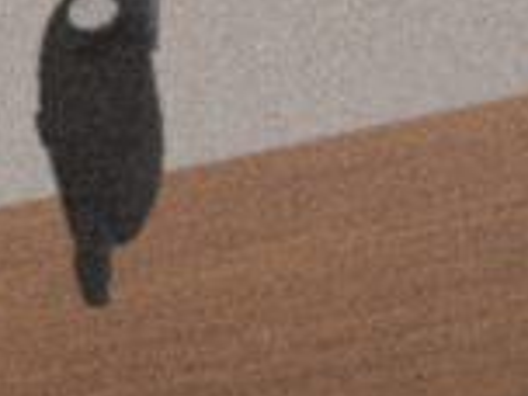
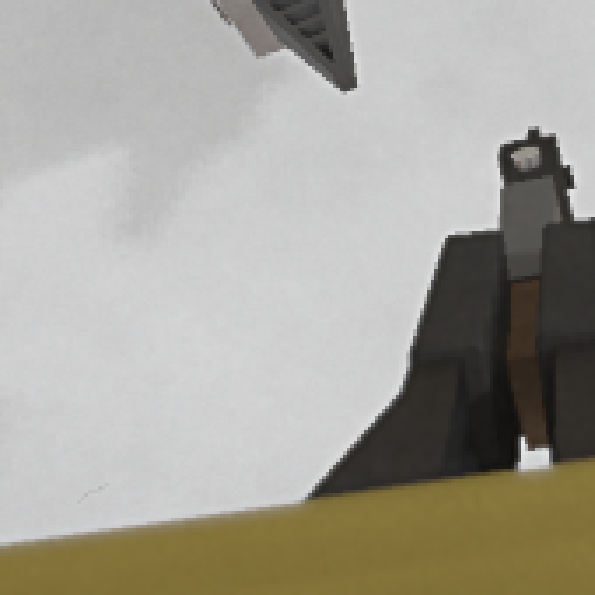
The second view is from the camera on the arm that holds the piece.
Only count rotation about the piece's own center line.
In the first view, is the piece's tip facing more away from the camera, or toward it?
Toward
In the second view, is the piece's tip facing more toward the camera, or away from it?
Away
